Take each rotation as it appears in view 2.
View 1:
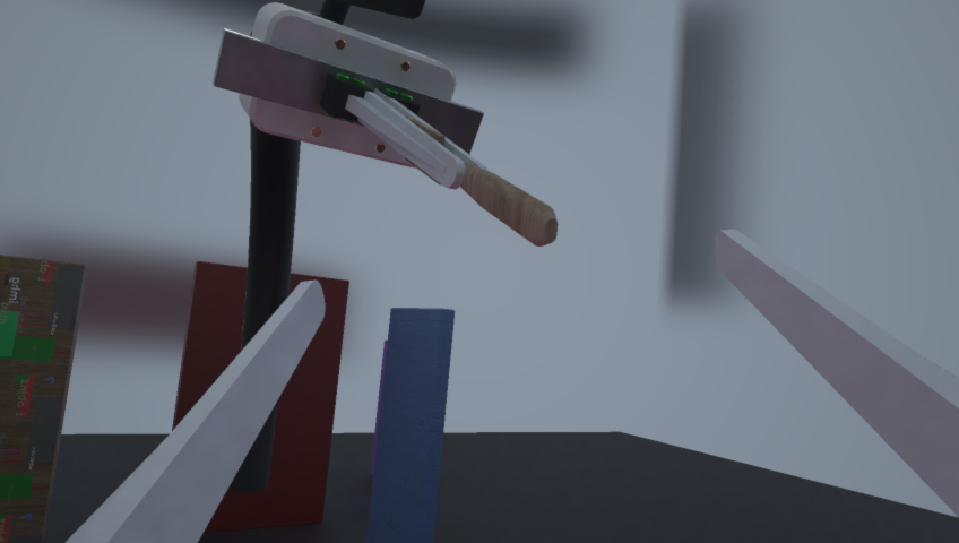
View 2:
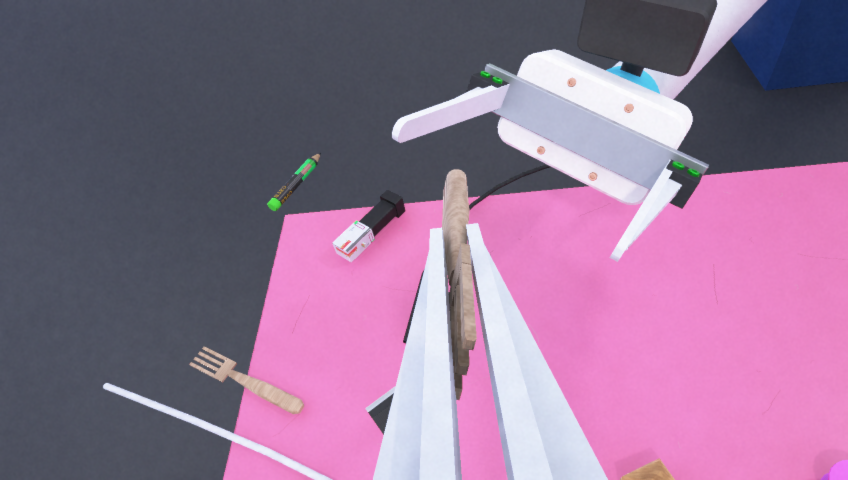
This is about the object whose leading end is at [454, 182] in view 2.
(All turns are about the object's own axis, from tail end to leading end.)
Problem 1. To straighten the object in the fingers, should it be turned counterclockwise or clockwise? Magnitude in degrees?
counterclockwise, 19°
